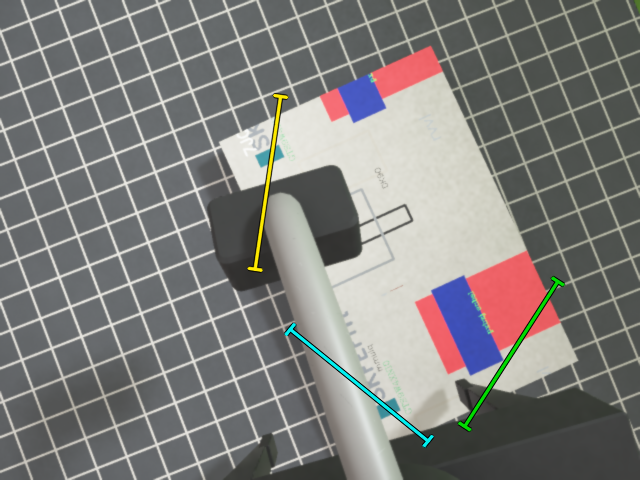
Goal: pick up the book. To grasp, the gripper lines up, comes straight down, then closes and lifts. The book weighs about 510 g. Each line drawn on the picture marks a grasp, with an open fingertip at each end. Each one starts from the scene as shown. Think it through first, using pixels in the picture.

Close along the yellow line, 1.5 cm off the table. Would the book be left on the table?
Open fingertips: [255, 269] and [280, 96]
Way in: clear.
The fingers overlap it by 0.8 cm from their tips.
They meet a corner or a slope.
That's too steep for friction to hold.
Answer: Yes.

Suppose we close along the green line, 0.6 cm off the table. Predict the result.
Open fingertips: [464, 426] and [557, 281]
Way in: clear.
The fingers overlap it by 1.6 cm from their tips.
They meet a corner or a slope.
That's too steep for friction to hold.
Answer: It slips out as the fingers close.
